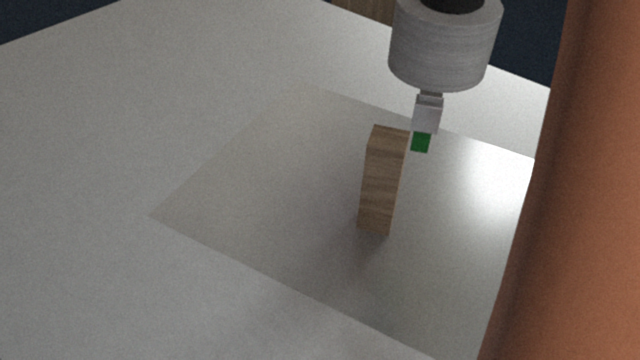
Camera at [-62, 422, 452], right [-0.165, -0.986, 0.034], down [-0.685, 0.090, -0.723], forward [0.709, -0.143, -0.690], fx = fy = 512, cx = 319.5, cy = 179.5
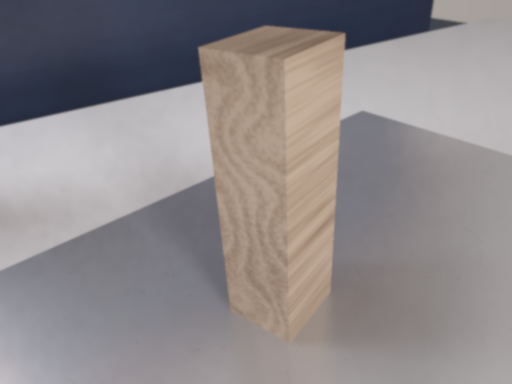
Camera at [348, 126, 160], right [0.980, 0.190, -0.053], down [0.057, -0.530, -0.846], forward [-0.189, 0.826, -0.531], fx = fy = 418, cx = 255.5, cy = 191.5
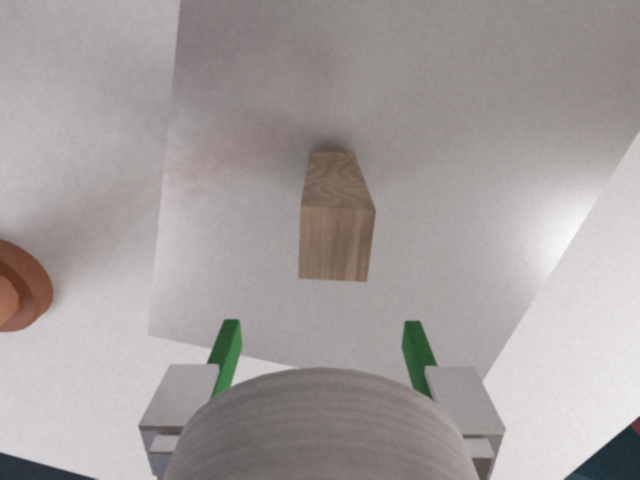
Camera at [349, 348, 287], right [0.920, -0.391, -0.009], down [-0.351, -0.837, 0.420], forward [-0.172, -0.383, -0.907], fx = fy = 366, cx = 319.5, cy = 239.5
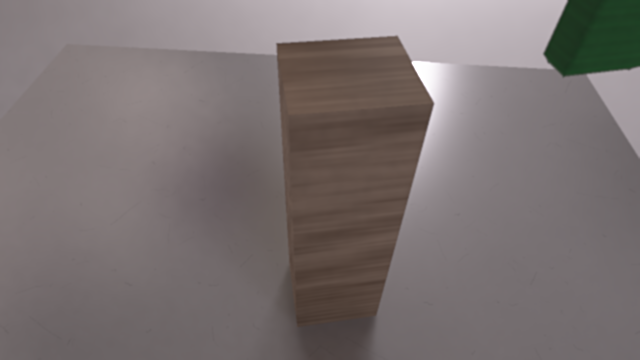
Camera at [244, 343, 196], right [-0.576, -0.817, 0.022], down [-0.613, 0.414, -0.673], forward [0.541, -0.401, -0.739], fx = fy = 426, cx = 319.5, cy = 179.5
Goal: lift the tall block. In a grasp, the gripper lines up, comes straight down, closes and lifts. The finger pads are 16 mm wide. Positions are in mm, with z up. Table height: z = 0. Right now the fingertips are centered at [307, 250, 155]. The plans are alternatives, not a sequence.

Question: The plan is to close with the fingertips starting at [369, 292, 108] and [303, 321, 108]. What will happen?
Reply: The fingers miss it, and close on air.

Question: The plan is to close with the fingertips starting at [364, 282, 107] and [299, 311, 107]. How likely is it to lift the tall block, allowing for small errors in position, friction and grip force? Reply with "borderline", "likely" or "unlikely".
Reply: likely

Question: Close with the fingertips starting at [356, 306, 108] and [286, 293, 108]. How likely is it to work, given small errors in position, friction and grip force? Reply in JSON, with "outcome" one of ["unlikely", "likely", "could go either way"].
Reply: {"outcome": "unlikely"}

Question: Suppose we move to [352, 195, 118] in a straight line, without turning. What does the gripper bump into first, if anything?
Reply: Nothing

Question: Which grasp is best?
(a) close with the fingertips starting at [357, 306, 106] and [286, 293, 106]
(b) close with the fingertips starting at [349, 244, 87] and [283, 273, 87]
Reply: (b)

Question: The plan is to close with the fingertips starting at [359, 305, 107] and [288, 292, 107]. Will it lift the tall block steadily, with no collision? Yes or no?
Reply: No

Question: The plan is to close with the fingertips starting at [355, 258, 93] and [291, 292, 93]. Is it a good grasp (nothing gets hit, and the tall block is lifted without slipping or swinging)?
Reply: Yes

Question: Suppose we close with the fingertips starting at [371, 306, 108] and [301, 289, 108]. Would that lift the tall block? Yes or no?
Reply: No

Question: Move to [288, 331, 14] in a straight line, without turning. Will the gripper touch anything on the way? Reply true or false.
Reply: true

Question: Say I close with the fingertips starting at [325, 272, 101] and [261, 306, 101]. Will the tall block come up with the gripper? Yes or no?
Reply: No
